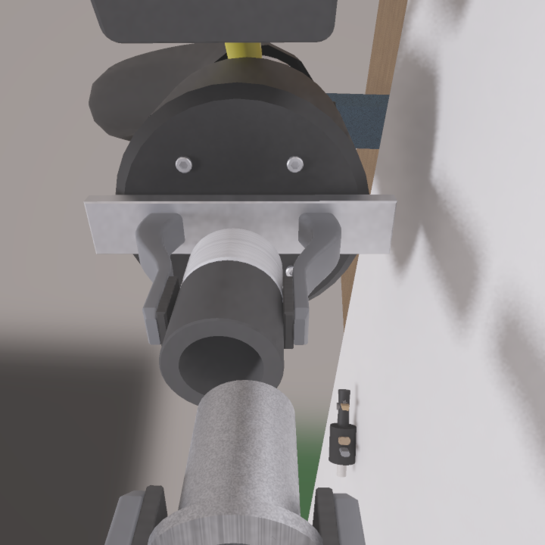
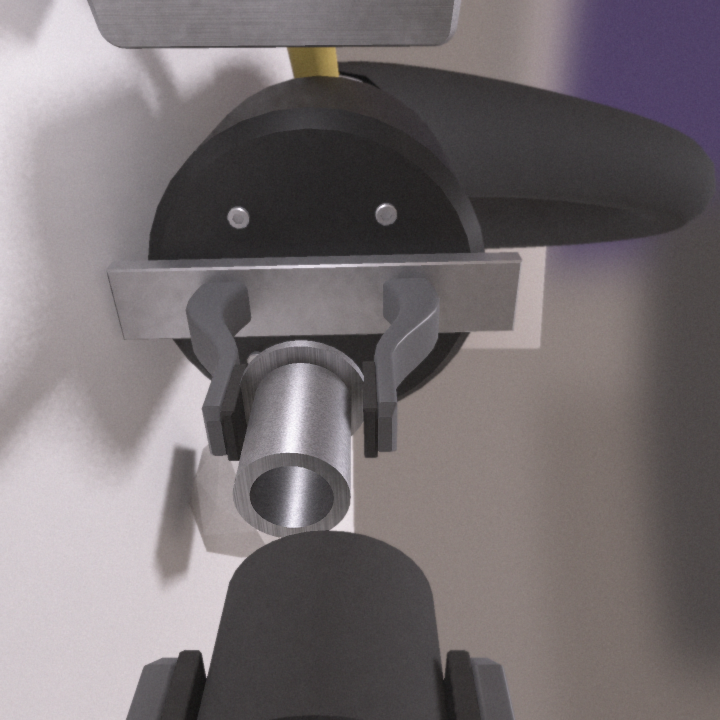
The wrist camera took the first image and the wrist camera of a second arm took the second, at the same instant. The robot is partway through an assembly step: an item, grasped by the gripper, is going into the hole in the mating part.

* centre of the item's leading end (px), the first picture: (246, 417)
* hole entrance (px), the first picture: (221, 368)
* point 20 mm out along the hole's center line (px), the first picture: (209, 451)
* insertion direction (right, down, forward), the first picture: [0.01, -0.54, 0.84]
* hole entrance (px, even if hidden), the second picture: (330, 604)
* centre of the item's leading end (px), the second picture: (291, 498)
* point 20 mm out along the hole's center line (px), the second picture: (335, 498)
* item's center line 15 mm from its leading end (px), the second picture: (299, 433)
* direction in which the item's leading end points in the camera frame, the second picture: [0.01, 0.53, -0.85]
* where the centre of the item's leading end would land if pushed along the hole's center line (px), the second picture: (279, 584)
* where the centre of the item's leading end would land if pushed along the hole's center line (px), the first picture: (250, 355)

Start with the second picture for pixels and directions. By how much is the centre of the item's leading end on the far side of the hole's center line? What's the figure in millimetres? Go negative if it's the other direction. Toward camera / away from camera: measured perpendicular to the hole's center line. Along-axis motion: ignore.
-3.0

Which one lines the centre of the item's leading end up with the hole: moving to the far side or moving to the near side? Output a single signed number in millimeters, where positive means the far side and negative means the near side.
+3.0

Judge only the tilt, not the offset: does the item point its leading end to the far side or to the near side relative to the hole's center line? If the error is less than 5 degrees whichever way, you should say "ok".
ok

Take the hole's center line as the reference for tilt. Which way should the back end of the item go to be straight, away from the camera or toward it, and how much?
Away from the camera, 3 degrees.
